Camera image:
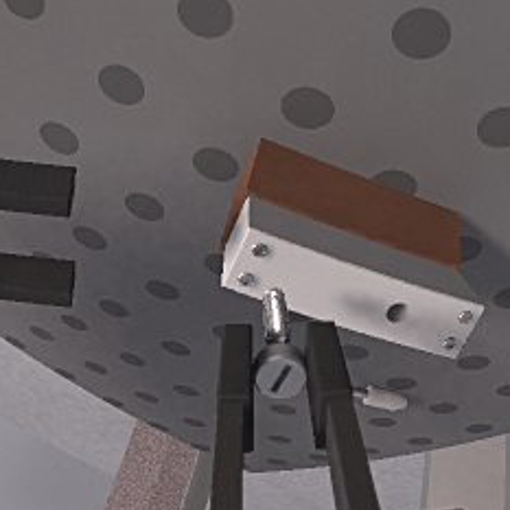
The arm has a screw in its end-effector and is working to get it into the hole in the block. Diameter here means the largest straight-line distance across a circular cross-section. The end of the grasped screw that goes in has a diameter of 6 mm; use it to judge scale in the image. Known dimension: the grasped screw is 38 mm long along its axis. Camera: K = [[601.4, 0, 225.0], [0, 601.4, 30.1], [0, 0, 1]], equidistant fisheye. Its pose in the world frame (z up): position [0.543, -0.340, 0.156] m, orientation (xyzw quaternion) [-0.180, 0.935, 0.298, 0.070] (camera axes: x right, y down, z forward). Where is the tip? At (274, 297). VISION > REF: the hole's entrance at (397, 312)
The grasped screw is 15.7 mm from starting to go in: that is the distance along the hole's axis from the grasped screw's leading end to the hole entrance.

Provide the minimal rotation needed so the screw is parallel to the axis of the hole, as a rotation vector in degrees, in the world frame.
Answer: [0, 0, 0]
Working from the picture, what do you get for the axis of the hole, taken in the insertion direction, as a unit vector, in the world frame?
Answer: [0.00, 0.55, -0.84]
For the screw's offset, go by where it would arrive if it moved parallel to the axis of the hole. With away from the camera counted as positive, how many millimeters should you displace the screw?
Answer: 26 mm
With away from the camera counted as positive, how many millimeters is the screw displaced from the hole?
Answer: -26 mm
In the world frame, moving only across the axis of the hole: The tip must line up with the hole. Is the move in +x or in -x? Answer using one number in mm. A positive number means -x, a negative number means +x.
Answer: 41
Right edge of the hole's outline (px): (408, 309)
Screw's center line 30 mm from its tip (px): (279, 357)
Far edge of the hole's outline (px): (400, 322)
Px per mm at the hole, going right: 3.3
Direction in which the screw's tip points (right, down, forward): [0.04, -0.03, 1.00]
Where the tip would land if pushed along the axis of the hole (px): (272, 272)
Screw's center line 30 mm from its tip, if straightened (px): (279, 357)
